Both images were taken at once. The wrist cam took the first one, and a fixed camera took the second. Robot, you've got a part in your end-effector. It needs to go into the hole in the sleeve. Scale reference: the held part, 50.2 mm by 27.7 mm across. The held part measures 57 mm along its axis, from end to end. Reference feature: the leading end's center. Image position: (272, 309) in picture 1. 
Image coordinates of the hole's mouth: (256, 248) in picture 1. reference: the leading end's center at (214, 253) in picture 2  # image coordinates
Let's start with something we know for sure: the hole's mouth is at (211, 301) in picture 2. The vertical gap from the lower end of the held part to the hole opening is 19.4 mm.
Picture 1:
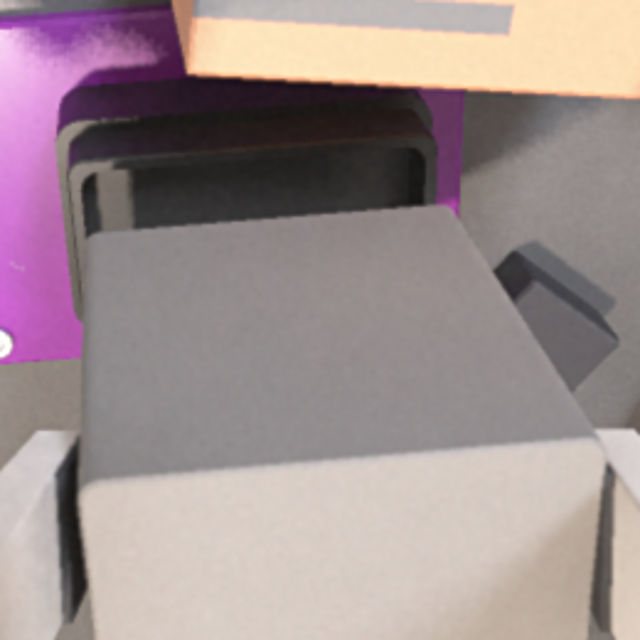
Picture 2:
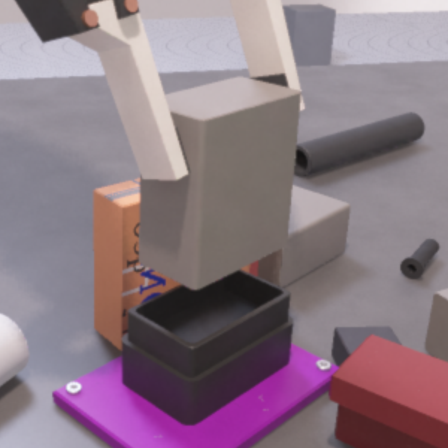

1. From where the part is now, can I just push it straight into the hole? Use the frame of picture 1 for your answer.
Yes. It's lined up and straight, so guide it straight in.
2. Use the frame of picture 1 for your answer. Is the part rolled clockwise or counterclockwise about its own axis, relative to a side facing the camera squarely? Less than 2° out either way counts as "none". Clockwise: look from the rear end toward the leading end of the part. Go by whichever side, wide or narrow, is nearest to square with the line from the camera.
clockwise
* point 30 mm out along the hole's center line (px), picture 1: (282, 344)
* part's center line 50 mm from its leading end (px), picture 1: (333, 532)
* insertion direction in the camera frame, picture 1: [-0.06, -0.44, 0.89]
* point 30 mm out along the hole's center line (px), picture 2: (215, 226)
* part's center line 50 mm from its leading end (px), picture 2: (222, 117)
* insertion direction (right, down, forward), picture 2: [-0.01, 0.93, 0.37]
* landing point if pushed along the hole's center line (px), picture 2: (211, 301)
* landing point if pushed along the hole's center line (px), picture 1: (256, 250)
